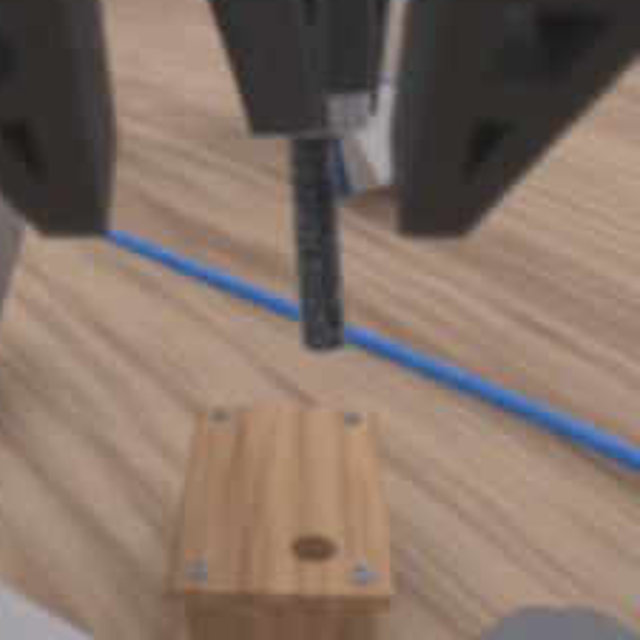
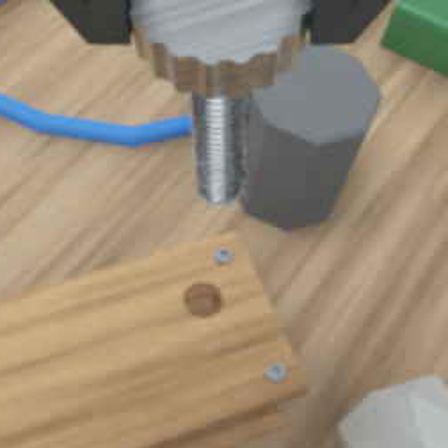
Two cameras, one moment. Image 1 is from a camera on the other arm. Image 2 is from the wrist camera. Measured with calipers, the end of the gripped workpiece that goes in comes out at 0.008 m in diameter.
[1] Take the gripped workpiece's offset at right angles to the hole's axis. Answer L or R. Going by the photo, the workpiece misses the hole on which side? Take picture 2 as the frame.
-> L

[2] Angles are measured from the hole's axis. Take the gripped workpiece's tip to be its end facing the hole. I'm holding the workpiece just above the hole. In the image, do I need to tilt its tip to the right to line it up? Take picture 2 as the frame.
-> No

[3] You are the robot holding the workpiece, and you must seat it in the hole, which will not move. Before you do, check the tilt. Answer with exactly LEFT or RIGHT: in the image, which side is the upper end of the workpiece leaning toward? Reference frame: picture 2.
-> LEFT

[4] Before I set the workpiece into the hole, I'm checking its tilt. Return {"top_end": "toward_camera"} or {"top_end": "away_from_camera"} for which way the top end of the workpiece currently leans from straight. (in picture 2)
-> {"top_end": "toward_camera"}

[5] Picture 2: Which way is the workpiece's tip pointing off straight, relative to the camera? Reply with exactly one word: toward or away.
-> away
